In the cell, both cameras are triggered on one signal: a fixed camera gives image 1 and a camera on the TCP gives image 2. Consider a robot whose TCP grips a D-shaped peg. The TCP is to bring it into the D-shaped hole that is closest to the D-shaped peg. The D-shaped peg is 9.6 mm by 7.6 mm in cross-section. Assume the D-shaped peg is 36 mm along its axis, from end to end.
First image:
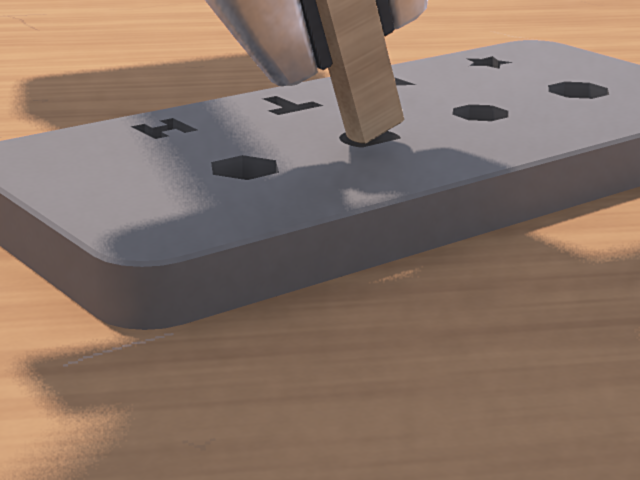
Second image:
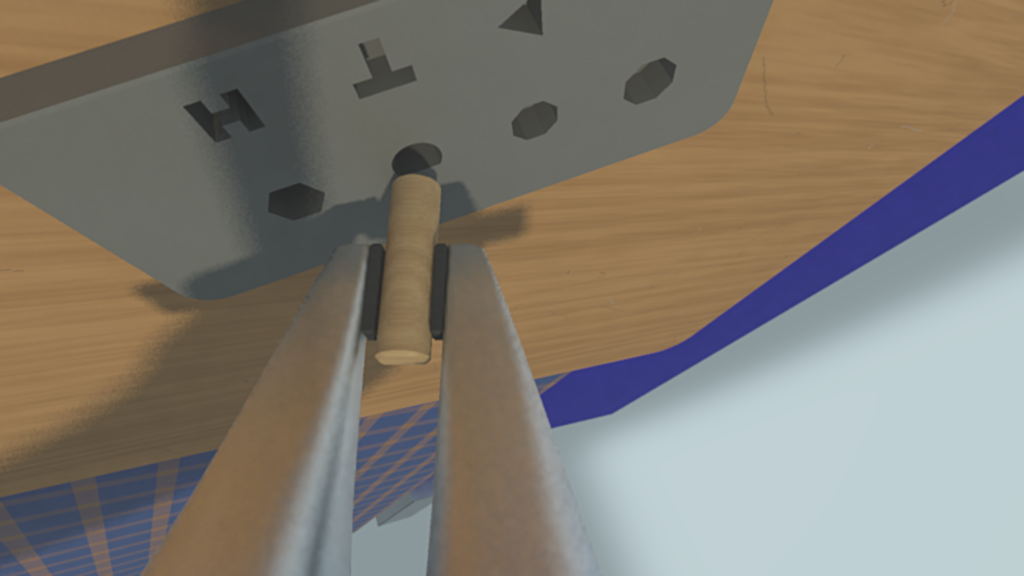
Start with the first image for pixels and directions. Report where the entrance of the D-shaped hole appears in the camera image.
(370, 138)

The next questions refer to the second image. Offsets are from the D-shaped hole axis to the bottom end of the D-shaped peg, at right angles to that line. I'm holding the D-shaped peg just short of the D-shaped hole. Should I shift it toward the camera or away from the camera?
I should shift it toward the camera.

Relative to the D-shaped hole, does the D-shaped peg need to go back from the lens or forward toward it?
Forward toward the lens, 3.6 mm.

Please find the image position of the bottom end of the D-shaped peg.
(416, 185)

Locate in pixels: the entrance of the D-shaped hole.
(417, 161)

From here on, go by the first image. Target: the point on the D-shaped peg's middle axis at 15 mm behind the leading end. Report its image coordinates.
(354, 47)

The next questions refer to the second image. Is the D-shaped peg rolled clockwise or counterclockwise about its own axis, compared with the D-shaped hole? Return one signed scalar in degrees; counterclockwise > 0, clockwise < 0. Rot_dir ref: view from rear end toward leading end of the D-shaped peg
-5.0

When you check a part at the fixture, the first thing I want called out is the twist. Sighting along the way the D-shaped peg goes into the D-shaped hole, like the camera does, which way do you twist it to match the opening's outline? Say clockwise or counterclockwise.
counterclockwise

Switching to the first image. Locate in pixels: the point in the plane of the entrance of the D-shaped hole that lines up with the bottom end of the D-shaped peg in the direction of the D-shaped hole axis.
(375, 145)

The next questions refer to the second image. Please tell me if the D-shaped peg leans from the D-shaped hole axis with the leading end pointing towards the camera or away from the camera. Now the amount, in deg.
towards, 2.3°

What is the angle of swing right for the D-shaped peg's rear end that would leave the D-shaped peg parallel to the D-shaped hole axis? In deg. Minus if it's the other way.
+19.3

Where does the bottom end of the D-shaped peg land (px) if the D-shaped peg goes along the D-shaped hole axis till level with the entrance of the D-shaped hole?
(413, 175)

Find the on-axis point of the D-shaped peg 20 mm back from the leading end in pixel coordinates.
(409, 276)

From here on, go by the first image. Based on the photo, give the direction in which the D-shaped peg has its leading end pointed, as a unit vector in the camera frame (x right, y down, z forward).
[0.24, 0.79, 0.56]

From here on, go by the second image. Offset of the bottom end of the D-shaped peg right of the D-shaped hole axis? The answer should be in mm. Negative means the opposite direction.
-1.6

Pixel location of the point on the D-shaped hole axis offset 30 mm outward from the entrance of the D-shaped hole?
(461, 291)

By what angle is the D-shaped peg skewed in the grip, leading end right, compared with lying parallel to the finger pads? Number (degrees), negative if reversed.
0.0

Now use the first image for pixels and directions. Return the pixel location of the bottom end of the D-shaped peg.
(375, 129)

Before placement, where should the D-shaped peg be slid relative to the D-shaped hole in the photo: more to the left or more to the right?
It should be slid more to the left.

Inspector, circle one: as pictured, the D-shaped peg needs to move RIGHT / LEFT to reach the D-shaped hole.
Left

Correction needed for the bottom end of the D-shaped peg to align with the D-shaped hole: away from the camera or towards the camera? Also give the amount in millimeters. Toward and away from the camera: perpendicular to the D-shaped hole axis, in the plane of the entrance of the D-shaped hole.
away, 3.9 mm
